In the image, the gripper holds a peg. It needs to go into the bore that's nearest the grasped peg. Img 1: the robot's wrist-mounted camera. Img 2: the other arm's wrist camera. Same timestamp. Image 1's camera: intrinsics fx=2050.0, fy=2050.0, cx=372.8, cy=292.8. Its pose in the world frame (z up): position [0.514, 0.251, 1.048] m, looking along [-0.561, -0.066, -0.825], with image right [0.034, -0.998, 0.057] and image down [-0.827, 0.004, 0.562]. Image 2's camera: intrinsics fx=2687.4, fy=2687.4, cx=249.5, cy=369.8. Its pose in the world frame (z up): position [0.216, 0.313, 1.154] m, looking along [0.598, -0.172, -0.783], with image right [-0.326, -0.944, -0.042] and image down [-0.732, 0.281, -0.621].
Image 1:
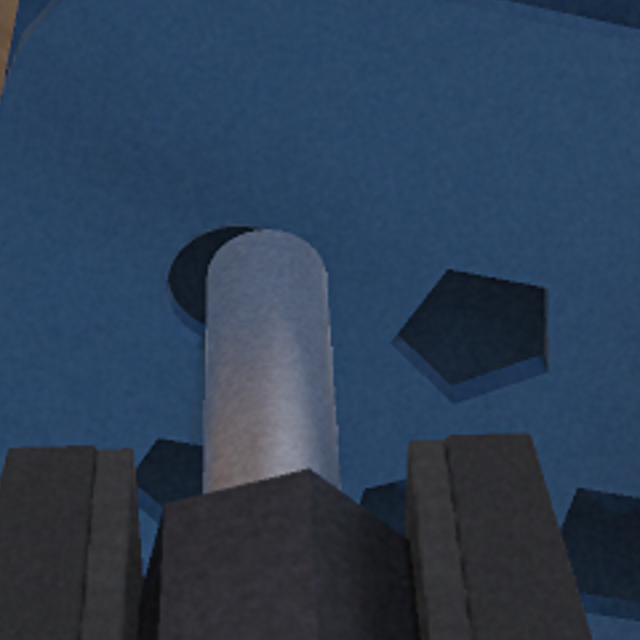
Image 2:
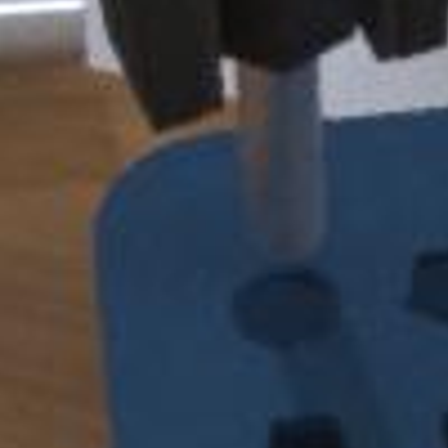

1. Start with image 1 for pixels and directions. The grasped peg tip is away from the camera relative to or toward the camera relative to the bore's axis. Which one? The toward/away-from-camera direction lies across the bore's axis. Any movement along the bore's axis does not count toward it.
Toward

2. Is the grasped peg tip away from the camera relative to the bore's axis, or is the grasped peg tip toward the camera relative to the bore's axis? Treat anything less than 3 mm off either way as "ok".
Toward
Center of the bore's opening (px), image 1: (238, 292)
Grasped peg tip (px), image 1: (266, 280)
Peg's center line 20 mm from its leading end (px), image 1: (270, 432)
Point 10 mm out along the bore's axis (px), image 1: (239, 361)
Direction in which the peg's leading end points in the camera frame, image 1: [-0.06, -0.56, 0.82]
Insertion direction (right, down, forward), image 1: [-0.06, -0.56, 0.82]
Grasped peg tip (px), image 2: (285, 227)
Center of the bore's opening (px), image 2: (286, 306)
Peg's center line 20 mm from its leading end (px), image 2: (279, 112)
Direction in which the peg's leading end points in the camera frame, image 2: [0.04, 0.62, 0.78]
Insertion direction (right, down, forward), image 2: [0.04, 0.62, 0.78]
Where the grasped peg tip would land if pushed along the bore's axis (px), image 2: (287, 266)
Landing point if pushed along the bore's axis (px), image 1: (265, 232)

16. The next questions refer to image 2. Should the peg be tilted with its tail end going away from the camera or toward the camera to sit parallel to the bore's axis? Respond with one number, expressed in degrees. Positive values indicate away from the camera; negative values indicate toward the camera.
0
